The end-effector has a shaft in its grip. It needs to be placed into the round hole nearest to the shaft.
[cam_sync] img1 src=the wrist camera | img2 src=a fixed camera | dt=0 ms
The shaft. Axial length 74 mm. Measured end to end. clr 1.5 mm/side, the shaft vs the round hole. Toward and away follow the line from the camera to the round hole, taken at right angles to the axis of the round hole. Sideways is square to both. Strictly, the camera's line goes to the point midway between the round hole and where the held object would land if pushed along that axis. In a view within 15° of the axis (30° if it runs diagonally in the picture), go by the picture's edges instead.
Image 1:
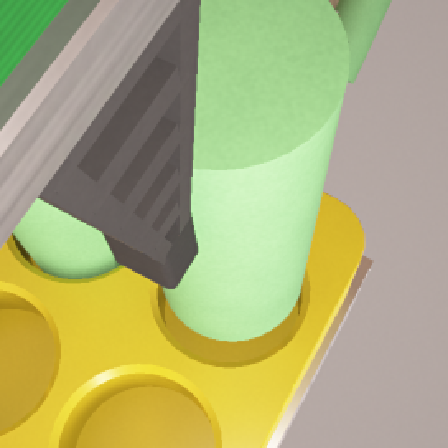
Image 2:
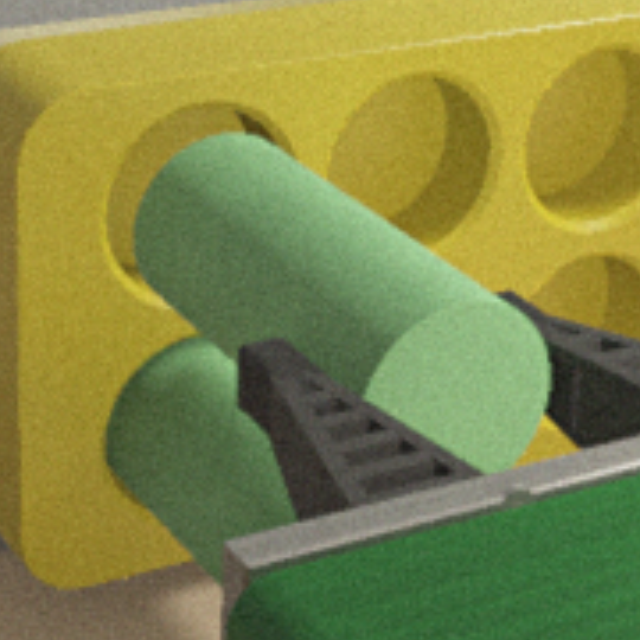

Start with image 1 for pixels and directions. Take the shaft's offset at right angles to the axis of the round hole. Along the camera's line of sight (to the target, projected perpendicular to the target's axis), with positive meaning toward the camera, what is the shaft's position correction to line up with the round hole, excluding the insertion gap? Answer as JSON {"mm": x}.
{"mm": 1}

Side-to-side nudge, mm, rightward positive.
-1 mm

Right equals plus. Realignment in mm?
-1 mm
